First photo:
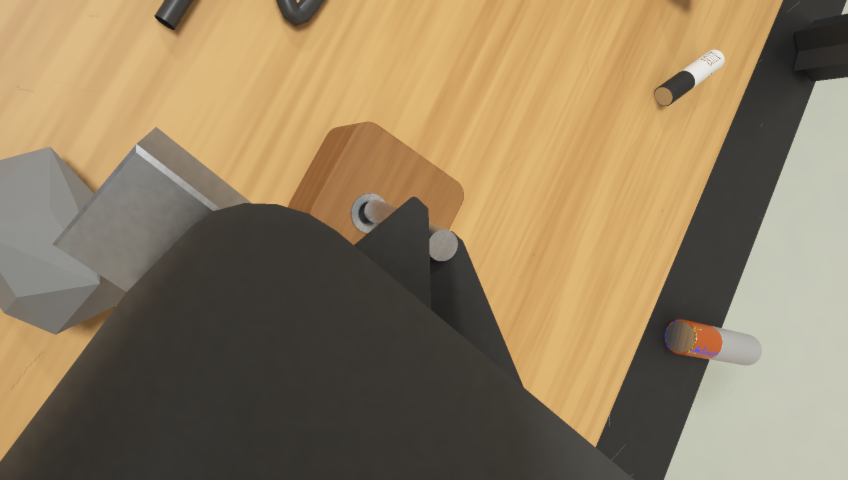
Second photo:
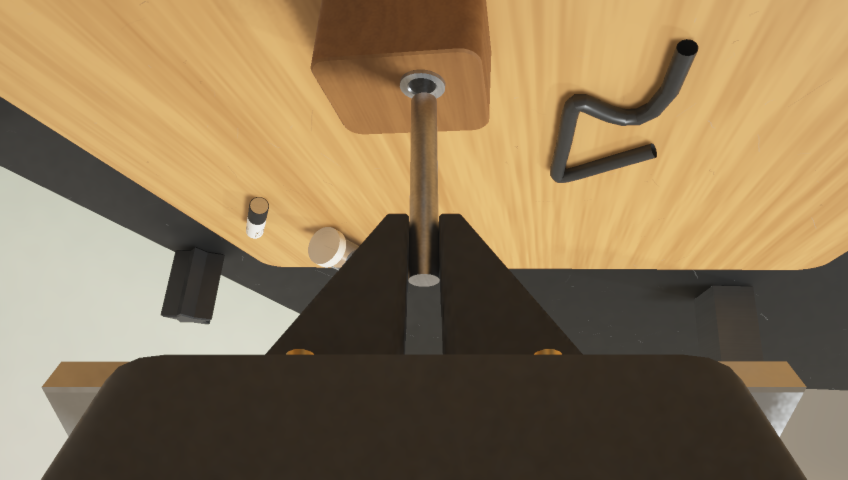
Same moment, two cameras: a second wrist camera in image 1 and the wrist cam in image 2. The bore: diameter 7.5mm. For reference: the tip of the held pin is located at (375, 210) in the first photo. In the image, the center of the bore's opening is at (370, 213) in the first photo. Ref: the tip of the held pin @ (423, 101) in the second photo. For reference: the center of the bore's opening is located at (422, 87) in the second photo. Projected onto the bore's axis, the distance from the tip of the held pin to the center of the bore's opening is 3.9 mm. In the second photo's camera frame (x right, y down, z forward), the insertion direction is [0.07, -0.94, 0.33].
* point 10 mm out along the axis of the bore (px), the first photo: (384, 215)
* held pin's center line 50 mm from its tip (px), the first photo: (437, 242)
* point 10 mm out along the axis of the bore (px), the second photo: (419, 119)
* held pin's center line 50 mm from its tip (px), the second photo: (423, 267)
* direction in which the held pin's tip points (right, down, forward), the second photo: [0.00, -0.88, 0.47]
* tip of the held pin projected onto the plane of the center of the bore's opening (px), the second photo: (424, 89)
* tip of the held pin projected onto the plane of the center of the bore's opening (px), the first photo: (370, 209)
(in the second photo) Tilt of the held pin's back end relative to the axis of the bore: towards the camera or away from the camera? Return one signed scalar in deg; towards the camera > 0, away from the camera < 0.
9
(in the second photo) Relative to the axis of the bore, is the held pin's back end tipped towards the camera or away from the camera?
towards
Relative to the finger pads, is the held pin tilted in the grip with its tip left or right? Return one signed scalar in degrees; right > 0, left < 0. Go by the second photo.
0
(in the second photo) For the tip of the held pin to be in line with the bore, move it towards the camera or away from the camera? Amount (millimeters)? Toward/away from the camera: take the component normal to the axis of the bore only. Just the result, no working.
towards, 0.8 mm
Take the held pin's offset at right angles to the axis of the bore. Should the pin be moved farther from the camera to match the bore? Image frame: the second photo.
No
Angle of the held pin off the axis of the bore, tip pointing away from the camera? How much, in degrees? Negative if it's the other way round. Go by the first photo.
8
